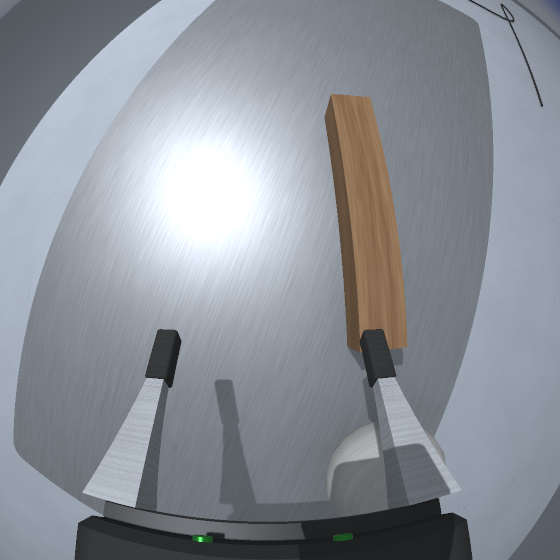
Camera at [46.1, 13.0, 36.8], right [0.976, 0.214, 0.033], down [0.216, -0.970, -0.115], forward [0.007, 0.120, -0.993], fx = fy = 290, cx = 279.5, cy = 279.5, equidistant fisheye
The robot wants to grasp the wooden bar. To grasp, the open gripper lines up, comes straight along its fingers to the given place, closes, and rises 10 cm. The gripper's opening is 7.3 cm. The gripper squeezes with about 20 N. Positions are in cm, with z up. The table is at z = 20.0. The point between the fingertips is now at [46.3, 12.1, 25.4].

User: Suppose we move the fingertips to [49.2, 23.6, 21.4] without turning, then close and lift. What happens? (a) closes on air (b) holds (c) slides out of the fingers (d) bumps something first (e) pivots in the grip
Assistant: b

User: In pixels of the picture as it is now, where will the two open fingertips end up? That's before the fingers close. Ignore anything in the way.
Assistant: [299, 151] and [408, 160]

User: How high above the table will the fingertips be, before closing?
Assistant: 1.4 cm

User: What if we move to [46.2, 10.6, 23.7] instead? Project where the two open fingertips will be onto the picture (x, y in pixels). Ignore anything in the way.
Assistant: [182, 362] and [340, 362]

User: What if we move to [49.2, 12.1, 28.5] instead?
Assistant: [242, 367] and [463, 354]

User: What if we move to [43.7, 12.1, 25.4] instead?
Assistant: [125, 319] and [299, 323]

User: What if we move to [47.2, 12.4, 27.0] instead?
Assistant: [192, 336] and [398, 333]

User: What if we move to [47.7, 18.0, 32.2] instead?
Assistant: [223, 86] and [510, 129]

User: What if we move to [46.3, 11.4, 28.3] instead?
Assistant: [149, 363] and [383, 363]

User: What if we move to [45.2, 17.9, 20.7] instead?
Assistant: [211, 227] and [335, 227]

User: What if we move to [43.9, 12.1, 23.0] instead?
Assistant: [150, 319] and [297, 322]
